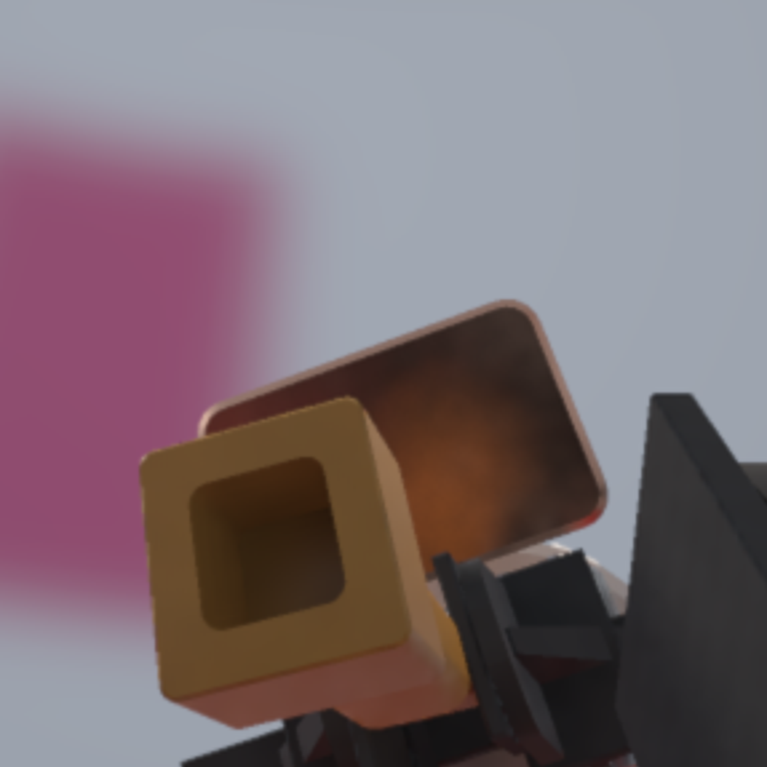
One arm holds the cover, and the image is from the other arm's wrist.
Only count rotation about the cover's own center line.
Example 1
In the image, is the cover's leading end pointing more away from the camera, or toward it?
Toward
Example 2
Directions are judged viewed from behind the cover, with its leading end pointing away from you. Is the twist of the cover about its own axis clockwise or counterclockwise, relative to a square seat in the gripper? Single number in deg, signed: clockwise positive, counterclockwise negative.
-4
